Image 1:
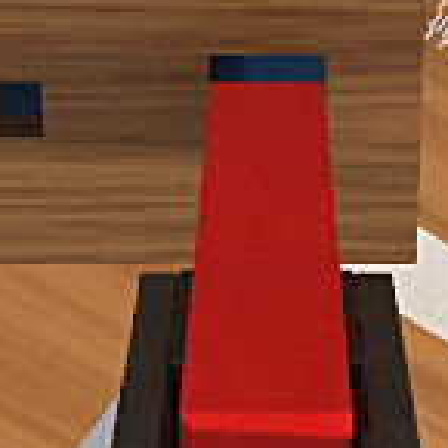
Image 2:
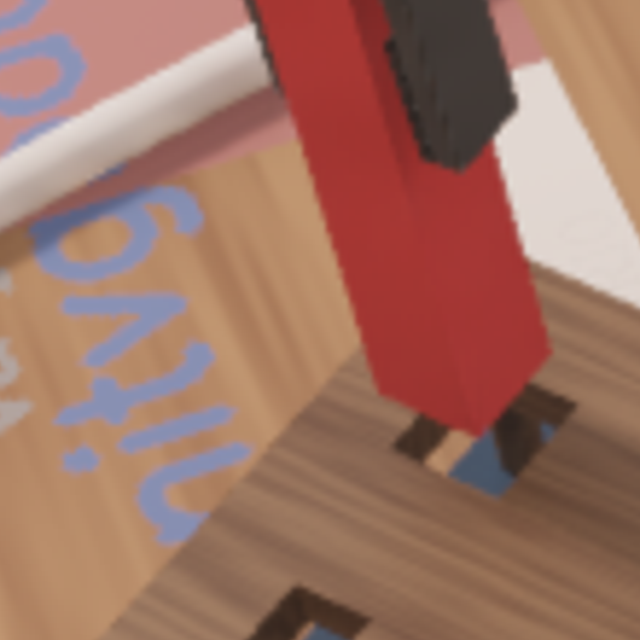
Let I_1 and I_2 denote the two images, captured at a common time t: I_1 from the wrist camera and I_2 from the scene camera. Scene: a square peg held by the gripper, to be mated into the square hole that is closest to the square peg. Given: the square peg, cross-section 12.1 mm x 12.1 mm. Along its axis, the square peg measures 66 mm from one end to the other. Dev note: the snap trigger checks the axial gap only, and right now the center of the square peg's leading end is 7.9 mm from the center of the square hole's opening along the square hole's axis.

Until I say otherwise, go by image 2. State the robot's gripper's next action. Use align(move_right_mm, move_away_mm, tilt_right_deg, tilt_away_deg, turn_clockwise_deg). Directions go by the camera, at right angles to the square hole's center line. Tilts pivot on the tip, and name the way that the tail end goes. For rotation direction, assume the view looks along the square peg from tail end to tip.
align(0.3, 0.3, 0, 0, 0)
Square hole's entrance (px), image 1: (267, 109)
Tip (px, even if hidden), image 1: (267, 132)
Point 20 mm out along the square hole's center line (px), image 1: (267, 182)
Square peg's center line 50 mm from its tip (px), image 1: (266, 375)
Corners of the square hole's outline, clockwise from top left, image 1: (208, 54), (326, 54), (324, 163), (209, 163)
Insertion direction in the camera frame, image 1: [0.00, -0.38, 0.92]
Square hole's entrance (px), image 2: (484, 426)
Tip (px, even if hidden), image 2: (466, 377)
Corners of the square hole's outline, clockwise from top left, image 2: (471, 355), (579, 404), (498, 499), (389, 448)
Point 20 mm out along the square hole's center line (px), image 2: (444, 293)
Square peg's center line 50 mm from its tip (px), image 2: (363, 23)
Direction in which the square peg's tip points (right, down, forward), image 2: [0.07, 0.63, 0.77]
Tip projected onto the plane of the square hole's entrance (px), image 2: (482, 429)
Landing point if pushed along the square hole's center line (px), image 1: (267, 106)
